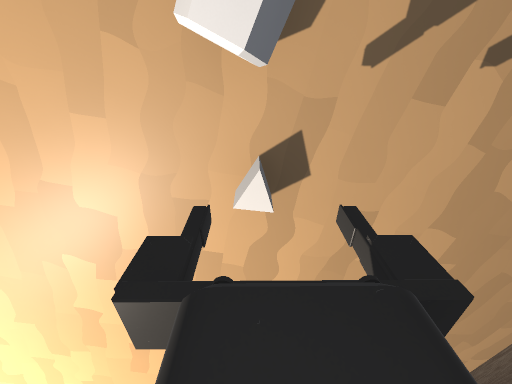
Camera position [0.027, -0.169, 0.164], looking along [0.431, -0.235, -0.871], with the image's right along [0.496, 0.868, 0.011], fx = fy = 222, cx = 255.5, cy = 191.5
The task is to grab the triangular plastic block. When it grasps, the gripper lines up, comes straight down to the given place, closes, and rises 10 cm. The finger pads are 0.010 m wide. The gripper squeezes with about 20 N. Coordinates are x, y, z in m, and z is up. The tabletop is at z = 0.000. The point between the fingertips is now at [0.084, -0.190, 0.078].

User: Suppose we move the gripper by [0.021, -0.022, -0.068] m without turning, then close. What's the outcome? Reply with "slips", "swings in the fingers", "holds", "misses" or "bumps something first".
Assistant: holds
